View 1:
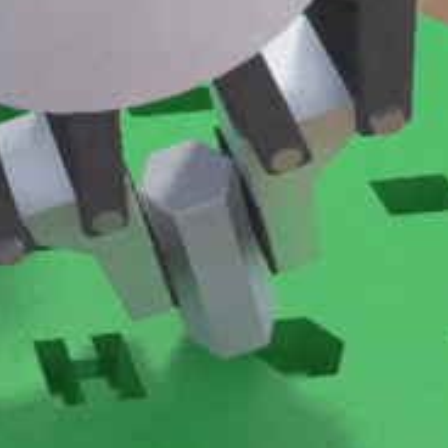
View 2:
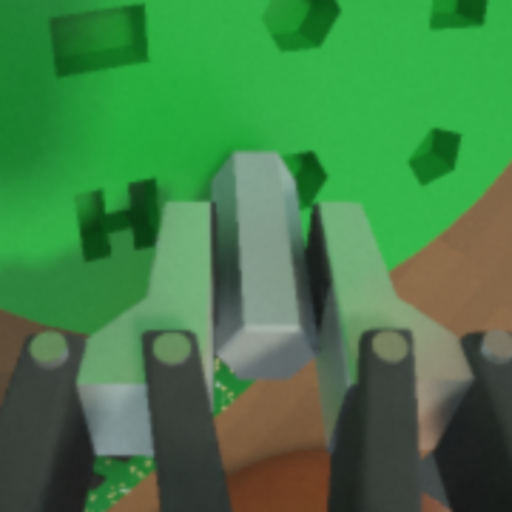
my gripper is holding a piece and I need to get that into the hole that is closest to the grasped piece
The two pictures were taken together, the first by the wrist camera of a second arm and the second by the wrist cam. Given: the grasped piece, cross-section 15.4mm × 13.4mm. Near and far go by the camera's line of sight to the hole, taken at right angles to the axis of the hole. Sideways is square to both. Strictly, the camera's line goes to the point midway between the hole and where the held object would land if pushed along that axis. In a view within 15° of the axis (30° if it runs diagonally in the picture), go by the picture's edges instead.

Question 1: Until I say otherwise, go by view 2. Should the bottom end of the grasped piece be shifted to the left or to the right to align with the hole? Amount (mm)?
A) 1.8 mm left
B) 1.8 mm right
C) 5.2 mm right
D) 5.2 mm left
C
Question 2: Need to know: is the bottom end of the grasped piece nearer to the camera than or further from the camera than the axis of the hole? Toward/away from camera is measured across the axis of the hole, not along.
Nearer
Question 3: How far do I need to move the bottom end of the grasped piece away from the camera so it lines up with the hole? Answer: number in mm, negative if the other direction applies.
+9.5
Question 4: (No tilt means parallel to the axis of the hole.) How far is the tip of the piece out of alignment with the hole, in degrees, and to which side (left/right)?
20.7 degrees, right
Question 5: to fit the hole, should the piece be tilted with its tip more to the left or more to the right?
left
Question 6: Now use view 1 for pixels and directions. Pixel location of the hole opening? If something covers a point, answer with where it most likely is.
(298, 347)
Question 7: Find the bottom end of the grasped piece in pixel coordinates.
(232, 322)
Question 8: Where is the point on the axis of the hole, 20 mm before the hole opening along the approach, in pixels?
(314, 255)
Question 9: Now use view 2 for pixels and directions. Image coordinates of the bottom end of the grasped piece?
(253, 178)
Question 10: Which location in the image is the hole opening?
(293, 183)
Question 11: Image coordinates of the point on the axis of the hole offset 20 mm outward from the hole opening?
(342, 240)
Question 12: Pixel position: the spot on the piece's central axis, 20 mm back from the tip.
(260, 256)
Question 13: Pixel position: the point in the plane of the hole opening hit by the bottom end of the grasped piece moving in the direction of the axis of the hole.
(248, 172)
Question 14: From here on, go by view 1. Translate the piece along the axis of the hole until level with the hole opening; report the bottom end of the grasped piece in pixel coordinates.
(230, 333)
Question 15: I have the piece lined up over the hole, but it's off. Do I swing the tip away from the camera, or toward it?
Toward the camera.
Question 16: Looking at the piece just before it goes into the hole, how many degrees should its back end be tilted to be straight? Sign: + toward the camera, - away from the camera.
-16.2°
